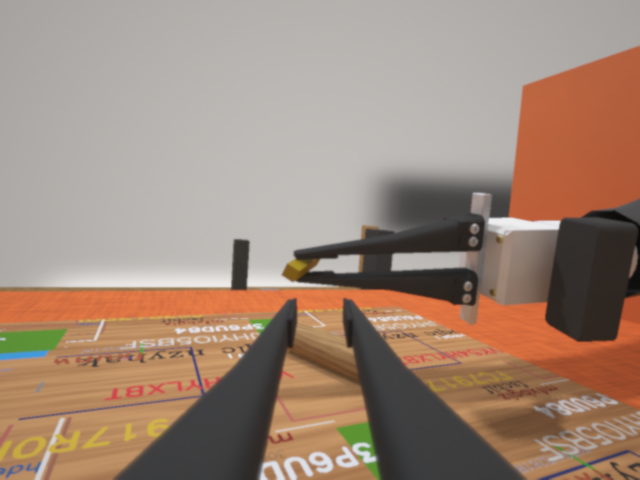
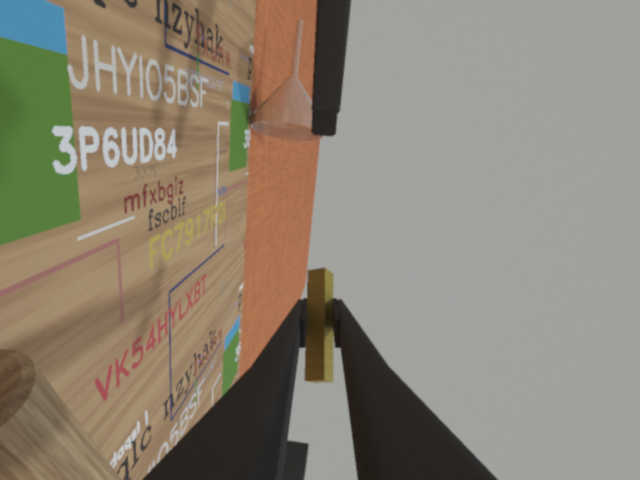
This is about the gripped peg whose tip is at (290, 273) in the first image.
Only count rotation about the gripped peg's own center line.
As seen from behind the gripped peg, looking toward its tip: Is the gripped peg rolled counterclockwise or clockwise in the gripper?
counterclockwise
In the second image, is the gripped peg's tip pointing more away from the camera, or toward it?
away
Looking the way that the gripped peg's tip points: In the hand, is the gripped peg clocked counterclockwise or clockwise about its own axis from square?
counterclockwise
